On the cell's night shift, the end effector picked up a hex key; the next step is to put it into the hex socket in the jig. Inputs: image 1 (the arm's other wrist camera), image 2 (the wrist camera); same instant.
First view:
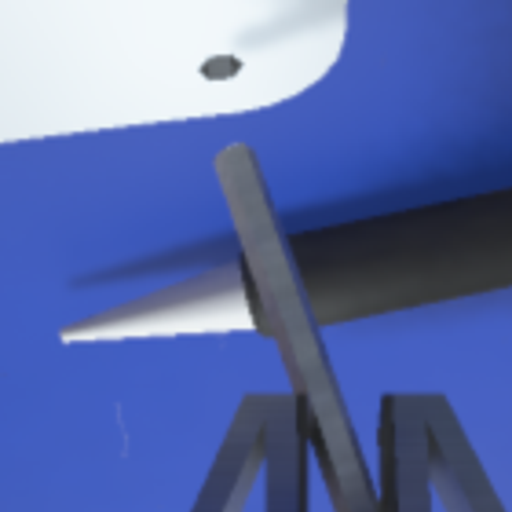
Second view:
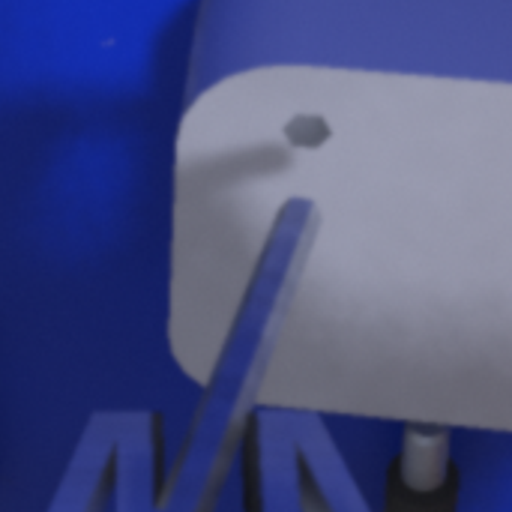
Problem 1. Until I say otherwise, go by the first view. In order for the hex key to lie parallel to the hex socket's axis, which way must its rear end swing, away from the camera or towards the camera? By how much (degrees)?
9° towards
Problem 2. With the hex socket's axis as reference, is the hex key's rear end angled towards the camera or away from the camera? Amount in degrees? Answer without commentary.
9° away
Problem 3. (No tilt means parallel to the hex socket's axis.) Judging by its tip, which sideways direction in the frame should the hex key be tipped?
Right
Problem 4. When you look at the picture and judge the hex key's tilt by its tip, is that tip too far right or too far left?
The tip is too far left.
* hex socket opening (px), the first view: (220, 67)
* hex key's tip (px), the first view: (232, 152)
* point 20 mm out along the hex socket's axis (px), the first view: (249, 254)
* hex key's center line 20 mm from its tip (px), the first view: (305, 359)
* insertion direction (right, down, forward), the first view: [-0.13, -0.90, 0.40]
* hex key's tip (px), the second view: (301, 212)
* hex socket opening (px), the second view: (307, 131)
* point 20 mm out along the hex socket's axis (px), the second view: (291, 304)
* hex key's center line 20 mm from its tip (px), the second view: (240, 368)
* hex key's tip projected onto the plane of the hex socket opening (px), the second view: (308, 132)
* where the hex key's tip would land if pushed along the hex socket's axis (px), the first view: (219, 66)
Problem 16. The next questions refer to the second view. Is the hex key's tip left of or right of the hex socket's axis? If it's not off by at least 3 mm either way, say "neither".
neither
